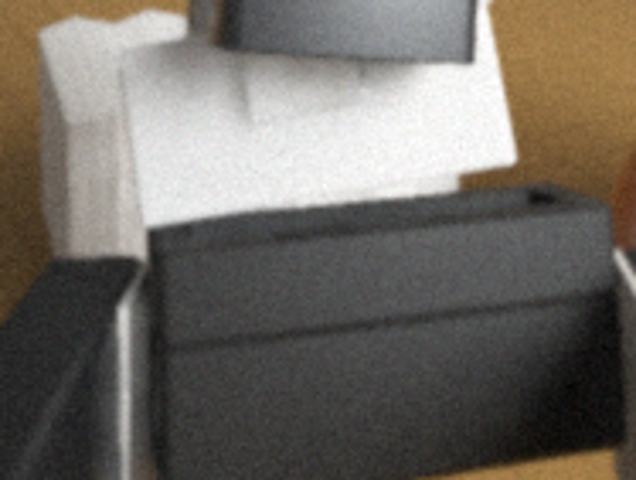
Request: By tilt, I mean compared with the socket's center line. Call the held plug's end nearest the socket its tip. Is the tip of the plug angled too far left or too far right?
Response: Too far right

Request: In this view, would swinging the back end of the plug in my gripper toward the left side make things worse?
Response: Yes

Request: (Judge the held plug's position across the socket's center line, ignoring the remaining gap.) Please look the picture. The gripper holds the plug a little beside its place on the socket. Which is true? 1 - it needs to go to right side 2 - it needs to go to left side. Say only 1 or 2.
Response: 1

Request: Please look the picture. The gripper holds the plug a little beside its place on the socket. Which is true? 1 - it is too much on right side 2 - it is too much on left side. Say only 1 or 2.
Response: 2

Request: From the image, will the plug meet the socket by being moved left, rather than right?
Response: No

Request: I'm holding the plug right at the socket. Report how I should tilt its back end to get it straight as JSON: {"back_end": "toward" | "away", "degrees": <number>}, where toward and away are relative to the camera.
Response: {"back_end": "toward", "degrees": 2}
